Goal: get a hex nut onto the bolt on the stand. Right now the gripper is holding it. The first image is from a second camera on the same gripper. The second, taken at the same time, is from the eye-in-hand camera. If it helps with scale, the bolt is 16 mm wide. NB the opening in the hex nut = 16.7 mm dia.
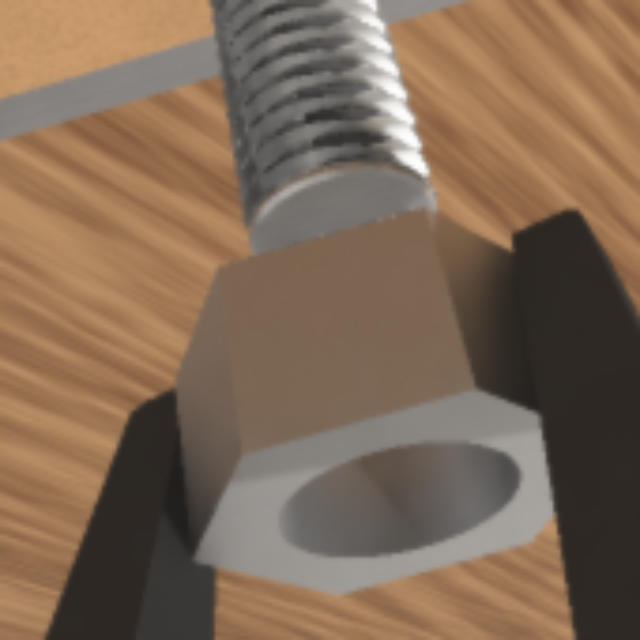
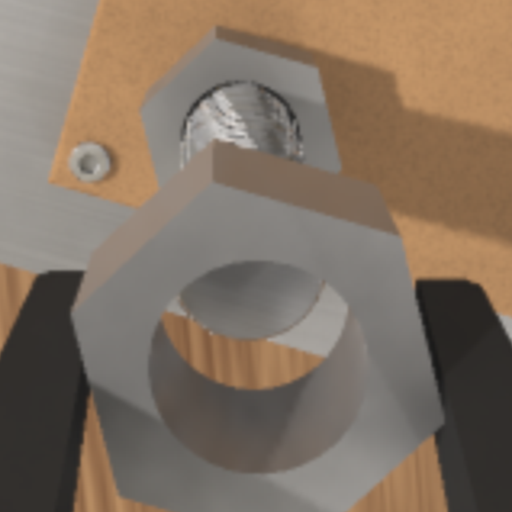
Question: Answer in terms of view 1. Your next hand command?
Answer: It's lined up and straight, so push it straight on.
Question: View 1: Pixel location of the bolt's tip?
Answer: (344, 231)
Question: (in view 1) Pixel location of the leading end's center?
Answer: (361, 323)
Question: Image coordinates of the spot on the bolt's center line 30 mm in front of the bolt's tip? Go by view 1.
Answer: (434, 633)
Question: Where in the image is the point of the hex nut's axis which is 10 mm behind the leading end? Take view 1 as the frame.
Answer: (389, 451)
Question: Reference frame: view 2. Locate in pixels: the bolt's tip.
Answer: (247, 265)
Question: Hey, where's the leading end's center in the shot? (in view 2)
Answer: (253, 297)
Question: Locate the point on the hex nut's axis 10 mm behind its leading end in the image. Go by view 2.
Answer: (256, 347)
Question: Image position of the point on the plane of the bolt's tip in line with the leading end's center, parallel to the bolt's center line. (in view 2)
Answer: (251, 264)
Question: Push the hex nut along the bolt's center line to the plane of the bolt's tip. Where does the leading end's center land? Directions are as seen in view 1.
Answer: (341, 233)
